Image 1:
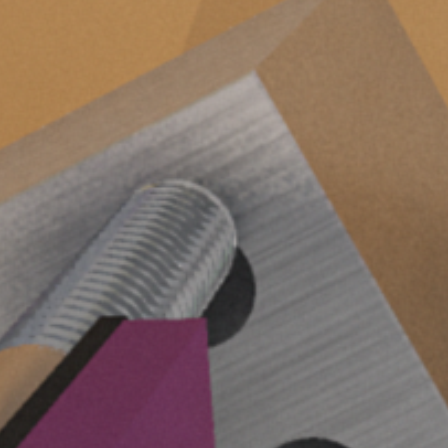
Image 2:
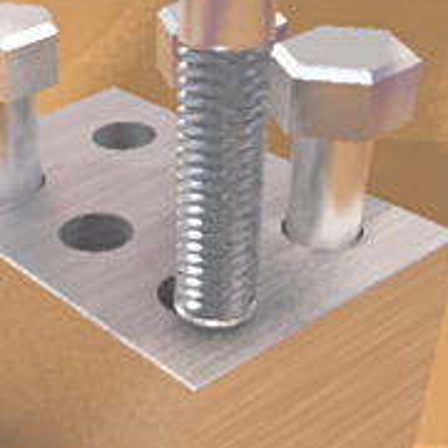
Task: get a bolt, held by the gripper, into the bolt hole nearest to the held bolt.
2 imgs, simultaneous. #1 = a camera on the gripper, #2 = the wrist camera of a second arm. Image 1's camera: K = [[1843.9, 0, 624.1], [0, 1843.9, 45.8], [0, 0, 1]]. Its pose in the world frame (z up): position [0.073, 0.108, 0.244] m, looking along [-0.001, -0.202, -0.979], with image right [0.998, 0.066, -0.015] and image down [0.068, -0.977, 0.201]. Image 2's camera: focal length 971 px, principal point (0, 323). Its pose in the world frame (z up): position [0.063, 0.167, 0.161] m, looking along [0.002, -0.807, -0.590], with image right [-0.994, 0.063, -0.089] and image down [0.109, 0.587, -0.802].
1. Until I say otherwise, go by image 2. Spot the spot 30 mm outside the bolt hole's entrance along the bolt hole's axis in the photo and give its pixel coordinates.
(206, 111)
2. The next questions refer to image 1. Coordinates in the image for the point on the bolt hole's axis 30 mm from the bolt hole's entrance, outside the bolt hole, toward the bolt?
(98, 408)
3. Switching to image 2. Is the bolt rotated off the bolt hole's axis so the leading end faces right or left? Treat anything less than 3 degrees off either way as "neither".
neither
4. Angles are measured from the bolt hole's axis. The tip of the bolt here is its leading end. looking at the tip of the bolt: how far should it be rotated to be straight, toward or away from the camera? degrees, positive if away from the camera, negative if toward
+2°
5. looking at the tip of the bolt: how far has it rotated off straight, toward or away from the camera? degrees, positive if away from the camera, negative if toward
-2°
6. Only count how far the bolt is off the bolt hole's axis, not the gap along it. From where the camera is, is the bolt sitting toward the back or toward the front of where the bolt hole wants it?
front
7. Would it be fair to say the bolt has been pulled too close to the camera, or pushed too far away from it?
pulled
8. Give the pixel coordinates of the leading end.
(214, 305)
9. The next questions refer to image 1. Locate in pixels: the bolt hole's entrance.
(189, 287)
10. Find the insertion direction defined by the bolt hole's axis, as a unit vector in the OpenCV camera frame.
[0.01, -0.20, 0.98]
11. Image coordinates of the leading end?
(177, 235)
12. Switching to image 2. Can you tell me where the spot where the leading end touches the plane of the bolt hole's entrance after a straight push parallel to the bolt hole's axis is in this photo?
(214, 313)
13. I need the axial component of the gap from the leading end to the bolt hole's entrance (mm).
1.5
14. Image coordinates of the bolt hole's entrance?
(199, 293)
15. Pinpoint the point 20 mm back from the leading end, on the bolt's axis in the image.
(219, 183)
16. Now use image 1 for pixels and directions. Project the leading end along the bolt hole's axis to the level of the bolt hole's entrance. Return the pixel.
(181, 231)
